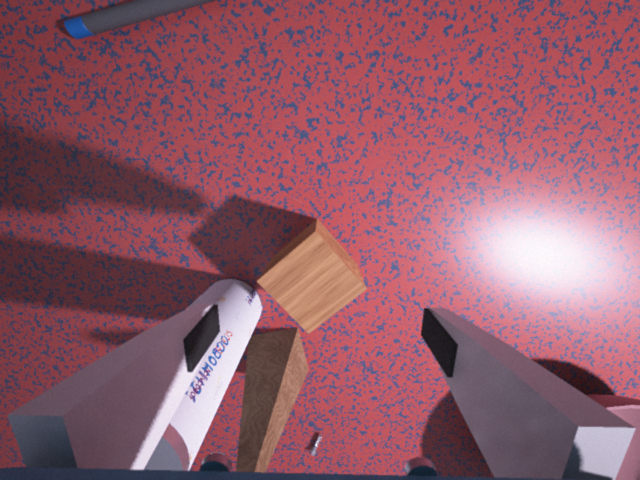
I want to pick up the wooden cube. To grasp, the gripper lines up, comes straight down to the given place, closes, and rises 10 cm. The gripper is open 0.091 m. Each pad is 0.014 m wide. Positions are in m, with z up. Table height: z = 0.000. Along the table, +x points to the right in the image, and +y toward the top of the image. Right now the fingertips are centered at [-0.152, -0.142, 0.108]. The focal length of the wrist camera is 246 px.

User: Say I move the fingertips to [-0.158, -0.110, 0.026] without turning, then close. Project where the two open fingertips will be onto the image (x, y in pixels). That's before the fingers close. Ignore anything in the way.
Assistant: [252, 219] and [375, 221]

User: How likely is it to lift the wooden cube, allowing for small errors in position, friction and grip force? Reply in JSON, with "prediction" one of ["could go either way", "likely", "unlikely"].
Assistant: {"prediction": "unlikely"}
